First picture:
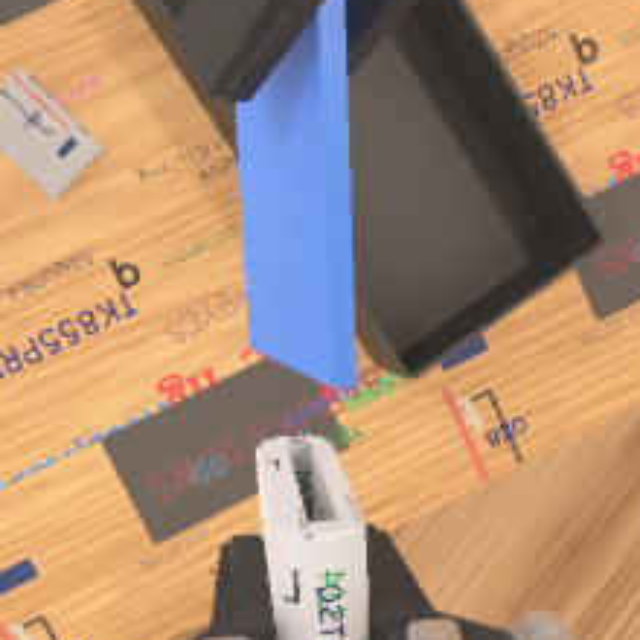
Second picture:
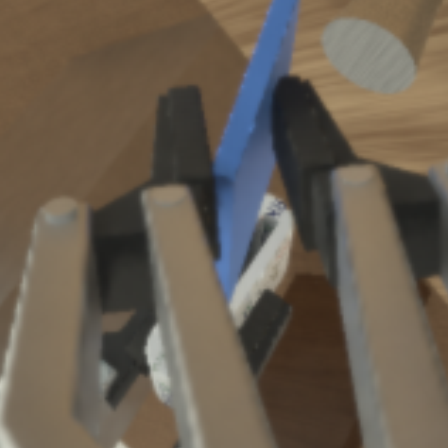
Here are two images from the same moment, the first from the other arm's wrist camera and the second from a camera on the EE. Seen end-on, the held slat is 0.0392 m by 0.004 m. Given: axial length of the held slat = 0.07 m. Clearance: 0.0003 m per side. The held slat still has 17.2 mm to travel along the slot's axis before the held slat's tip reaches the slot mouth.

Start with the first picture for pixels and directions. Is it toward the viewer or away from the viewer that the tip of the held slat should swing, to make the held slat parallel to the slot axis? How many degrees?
1° away
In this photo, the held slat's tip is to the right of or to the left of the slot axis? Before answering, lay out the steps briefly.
Tip at [297, 365], slot at [309, 476]
Gap along the axis ≈ 17.2 mm
Pushed straight in, it lands at [302, 461]
Its miss has a component of 5.7 px to the left
Scale that way ≈ 5.93 px/mm
Offset = 5.7 / 5.93 = 1.0 mm
Answer: Left
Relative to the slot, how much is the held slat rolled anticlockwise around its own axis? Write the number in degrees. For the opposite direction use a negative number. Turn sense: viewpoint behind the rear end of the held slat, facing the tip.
16
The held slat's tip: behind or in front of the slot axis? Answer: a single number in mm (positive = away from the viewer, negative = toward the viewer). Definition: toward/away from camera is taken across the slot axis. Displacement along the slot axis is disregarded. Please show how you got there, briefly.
The first picture: tip at [297, 365], slot at [309, 476]
The second picture: tip at [245, 228], slot at [225, 283]
Let g be the gap along the axis, d the offset away from the first picture's camera, and s the offset to the right in the first picture
s ≈ -1.0 mm
In the first picture it looks 18.8 mm out along the axis: 0.94 g + 0.33 d = 18.8
In the second picture it looks 11.7 mm out along the axis: 0.3 g + 0.75 d - 0.59 s = 11.7
Solving: g = 17.2 mm, d = 7.9 mm
Answer: 7.9
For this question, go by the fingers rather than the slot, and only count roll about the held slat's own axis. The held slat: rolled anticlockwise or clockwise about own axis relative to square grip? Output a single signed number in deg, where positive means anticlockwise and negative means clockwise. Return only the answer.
-25
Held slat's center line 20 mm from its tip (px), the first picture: [291, 245]
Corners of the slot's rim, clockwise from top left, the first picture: [286, 443], [310, 441], [339, 520], [307, 522]
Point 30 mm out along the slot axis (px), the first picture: [299, 295]
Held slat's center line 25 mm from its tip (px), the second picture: [249, 182]
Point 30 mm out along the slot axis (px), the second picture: [226, 237]
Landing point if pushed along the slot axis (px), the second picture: [243, 255]
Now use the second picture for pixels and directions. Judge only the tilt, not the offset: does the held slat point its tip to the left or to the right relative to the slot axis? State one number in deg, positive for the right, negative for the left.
-1
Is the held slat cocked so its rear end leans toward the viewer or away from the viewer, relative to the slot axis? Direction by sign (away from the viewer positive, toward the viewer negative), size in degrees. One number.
0
